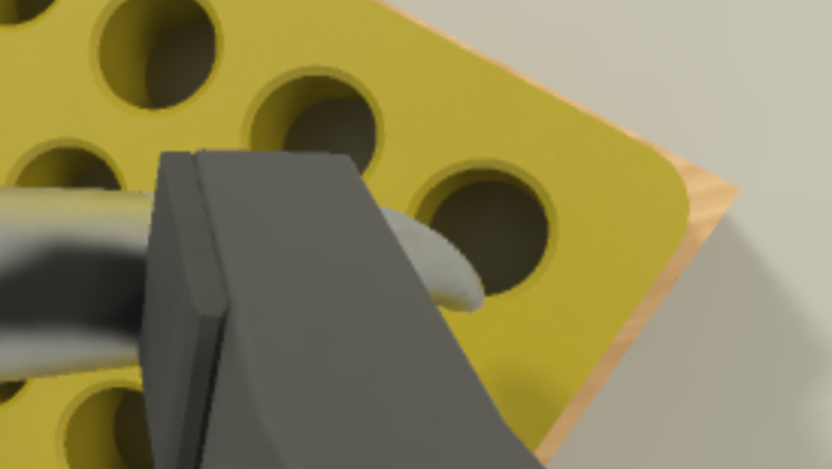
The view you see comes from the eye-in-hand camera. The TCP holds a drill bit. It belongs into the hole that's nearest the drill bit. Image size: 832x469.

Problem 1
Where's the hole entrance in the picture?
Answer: [478, 232]
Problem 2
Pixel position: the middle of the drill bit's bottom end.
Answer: [430, 267]
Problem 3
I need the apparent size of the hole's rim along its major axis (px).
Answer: 139
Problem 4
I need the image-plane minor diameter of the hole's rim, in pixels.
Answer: 128
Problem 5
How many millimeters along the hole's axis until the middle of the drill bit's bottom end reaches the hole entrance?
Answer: Can't tell exactly when looking along the axis: about 10 to 26 mm. A look from the side would settle it.
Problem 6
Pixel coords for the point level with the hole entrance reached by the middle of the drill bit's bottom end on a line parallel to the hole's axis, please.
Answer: [444, 269]
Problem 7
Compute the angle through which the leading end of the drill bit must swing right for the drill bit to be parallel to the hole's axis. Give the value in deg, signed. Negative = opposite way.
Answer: -19
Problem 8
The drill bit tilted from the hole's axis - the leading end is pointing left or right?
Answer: Right
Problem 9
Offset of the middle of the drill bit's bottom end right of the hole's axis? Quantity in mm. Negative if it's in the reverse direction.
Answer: -2.8
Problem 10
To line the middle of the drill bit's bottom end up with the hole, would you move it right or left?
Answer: Right
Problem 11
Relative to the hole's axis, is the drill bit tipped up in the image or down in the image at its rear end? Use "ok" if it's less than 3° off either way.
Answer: ok
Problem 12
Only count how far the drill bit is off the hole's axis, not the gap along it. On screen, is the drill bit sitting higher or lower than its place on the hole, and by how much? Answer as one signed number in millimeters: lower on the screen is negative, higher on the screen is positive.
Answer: -3.3 mm
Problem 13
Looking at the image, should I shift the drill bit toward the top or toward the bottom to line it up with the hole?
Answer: Shift it toward the top of the image.
